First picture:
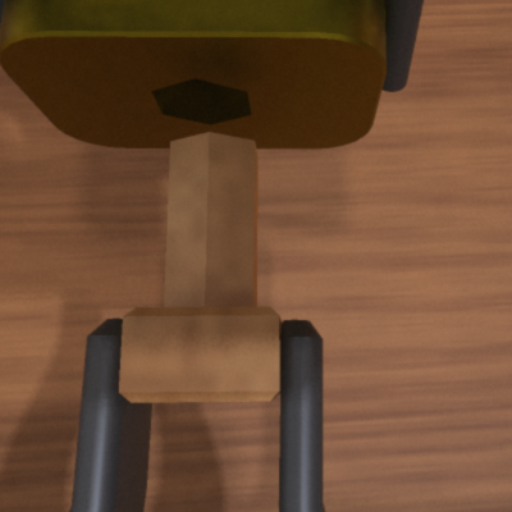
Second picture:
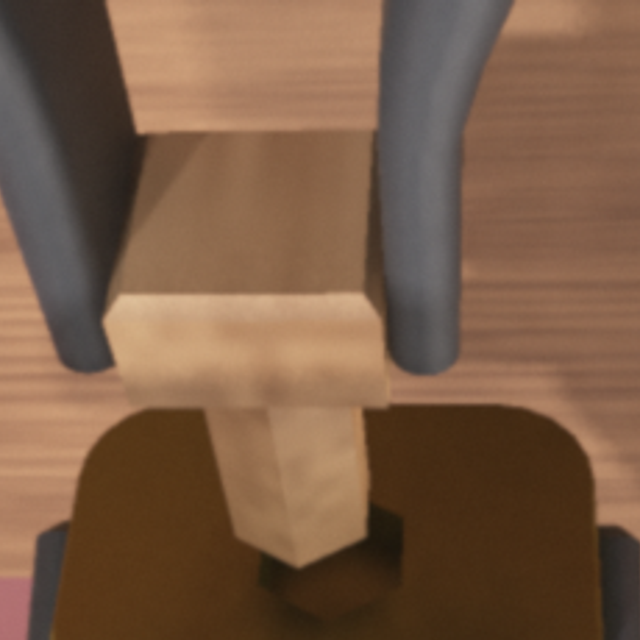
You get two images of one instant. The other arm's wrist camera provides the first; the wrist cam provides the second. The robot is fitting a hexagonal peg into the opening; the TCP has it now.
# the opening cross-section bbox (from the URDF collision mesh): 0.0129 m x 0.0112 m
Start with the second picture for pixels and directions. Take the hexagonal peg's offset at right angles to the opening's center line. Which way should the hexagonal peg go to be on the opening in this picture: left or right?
right
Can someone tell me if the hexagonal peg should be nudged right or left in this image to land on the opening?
It should be nudged right.
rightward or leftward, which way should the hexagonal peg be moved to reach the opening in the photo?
rightward
